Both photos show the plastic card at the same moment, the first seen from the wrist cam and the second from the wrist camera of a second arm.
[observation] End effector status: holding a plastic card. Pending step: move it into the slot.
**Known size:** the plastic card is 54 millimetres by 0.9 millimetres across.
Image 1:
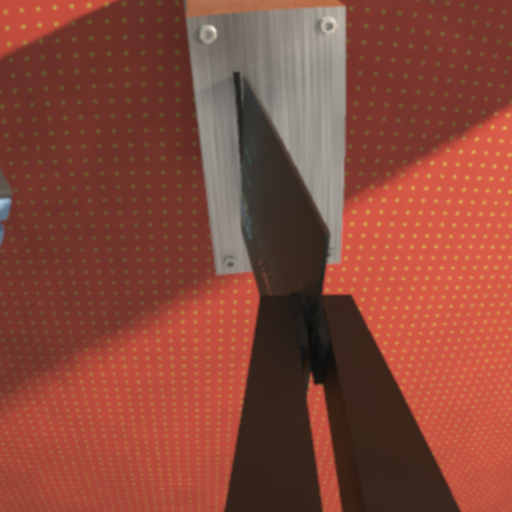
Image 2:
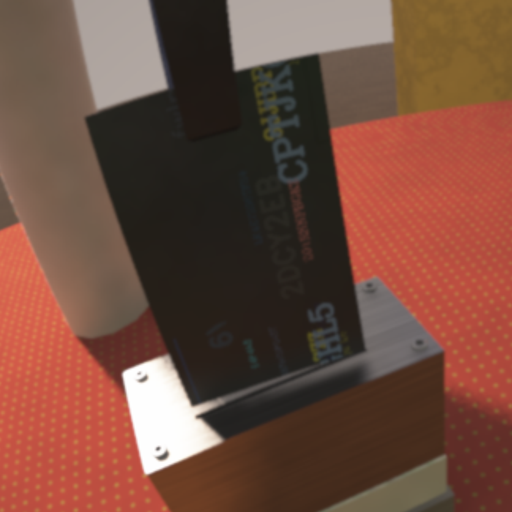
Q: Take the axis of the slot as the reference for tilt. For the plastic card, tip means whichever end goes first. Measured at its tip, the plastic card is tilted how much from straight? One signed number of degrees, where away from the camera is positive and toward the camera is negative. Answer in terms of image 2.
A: -5°
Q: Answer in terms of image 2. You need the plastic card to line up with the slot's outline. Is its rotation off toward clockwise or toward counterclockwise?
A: It's off toward clockwise.
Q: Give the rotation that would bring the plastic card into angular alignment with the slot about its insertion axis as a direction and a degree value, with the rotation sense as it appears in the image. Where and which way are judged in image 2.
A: anticlockwise 5 deg
